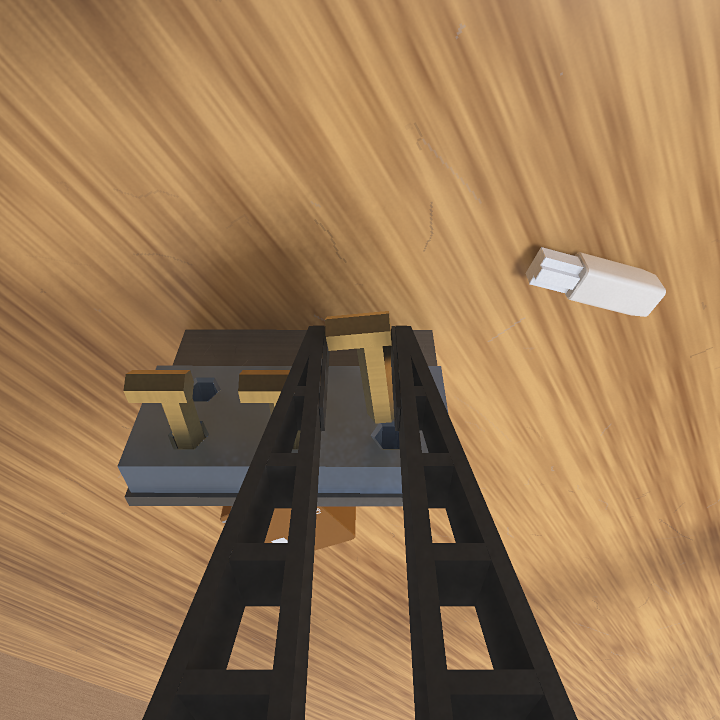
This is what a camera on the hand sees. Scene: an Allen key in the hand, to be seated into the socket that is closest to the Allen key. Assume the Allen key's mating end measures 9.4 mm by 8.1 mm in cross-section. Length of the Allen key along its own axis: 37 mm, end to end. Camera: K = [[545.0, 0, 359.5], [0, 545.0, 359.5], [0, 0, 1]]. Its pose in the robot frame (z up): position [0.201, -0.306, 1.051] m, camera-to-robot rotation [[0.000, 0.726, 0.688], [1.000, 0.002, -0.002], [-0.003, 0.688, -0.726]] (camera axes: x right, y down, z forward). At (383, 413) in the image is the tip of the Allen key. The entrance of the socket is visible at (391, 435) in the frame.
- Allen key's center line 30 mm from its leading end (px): (373, 337)
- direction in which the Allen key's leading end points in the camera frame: [0.12, 0.73, 0.68]
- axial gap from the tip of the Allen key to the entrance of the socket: 7.7 mm
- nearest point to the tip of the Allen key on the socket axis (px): (392, 418)
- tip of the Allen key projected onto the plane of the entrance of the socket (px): (382, 430)
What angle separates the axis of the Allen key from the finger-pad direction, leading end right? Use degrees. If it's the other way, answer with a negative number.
7
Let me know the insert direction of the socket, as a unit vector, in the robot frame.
[1.00, 0.00, 0.00]
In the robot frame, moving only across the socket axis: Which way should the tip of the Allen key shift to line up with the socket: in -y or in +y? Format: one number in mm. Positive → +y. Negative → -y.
2.6
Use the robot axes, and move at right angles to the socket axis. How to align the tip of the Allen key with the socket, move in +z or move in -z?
+z
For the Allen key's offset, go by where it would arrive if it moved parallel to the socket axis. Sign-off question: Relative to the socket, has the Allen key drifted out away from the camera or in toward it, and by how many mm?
Out away from the camera, 1.8 mm
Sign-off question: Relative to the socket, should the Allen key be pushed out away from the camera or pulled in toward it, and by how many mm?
In toward the camera, 1.8 mm
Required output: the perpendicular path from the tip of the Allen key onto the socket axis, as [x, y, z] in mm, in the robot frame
[0.0, 2.6, 2.0]
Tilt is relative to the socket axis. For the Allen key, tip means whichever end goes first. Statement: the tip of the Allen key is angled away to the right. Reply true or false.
true
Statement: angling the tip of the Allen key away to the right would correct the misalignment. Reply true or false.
false
